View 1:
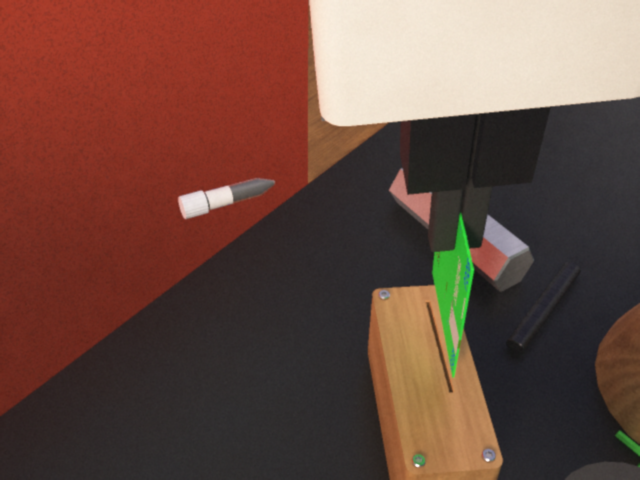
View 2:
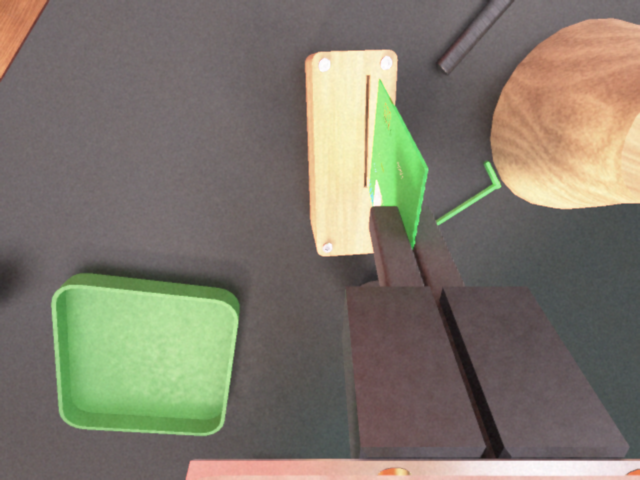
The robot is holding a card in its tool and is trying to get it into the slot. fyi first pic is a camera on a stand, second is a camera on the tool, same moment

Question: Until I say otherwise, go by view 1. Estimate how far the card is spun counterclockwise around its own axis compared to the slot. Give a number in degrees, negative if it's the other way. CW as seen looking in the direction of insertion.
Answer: -1
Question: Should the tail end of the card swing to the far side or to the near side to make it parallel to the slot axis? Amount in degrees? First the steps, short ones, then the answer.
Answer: If it were straight, the card would be seen about 43° from end-on
It's seen about 29° from end-on
Its tail end leans 43 - 29 = 14° to the near side, so its tip points to the far side
=> 14° to the far side
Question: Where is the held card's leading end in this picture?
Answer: [442, 323]
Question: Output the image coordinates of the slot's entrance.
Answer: [438, 343]
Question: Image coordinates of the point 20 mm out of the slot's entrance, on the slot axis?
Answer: [444, 314]
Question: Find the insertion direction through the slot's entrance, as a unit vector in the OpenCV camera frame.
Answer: [-0.02, 0.74, 0.67]
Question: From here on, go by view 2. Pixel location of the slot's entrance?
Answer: [366, 134]
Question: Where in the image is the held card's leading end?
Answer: [373, 138]
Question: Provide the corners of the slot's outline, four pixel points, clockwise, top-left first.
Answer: [366, 76], [370, 76], [367, 185], [364, 185]
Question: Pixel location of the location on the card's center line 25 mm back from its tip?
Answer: [381, 162]
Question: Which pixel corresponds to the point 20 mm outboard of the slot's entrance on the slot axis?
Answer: [376, 141]
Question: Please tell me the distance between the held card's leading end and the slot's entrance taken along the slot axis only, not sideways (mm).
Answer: 14.3
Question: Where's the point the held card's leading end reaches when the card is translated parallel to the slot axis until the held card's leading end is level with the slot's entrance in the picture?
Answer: [367, 133]
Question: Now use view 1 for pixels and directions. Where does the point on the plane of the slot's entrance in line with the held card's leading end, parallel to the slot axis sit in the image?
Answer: [439, 343]
